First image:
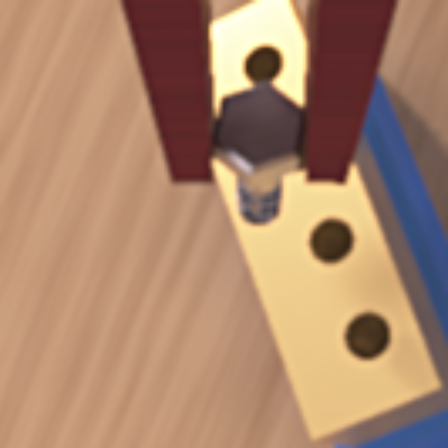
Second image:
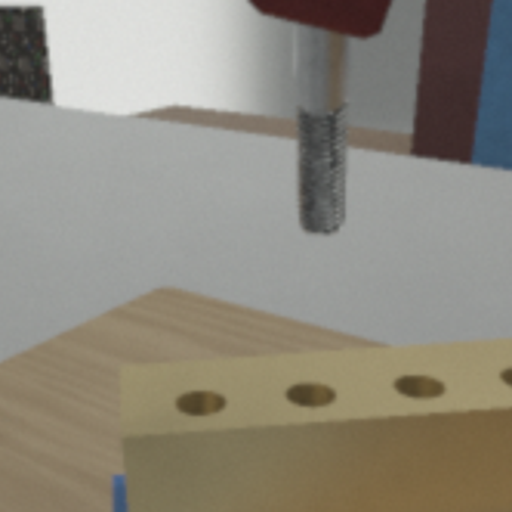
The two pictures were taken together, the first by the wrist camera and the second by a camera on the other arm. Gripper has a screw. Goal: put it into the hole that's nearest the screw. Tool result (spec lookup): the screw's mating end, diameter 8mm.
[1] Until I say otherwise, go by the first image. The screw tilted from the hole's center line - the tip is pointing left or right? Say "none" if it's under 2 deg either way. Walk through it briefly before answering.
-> Tip at [259, 205]
30 mm back along its center line: [259, 156]
If it were straight, that would be at [192, 161]
The difference has a component of 63.4 px right
At about 6.13 px/mm, that's 63.4 / 6.13 = 10.3 mm
Its tail end leans asin(10.3 / 30) = 20° that way, so its tip points left
Answer: left
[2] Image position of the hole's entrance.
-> [331, 240]
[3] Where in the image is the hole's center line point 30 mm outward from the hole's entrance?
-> [281, 206]
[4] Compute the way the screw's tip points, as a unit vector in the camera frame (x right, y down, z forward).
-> [0.02, 0.12, 0.99]
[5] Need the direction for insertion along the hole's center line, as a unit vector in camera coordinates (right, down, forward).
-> [0.36, 0.11, 0.93]
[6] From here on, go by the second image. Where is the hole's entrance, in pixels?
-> [310, 394]
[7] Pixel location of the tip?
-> [321, 222]
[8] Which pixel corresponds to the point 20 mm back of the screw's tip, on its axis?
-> [322, 114]
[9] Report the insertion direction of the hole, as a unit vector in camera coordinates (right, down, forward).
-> [0.04, 0.87, 0.49]
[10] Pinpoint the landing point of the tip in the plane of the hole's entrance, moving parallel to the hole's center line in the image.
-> [314, 385]
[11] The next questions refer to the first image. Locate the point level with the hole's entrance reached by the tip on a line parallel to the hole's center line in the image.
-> [313, 241]
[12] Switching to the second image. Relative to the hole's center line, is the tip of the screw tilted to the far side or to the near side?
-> far side
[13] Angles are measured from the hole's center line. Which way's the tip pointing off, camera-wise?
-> Away from the camera.
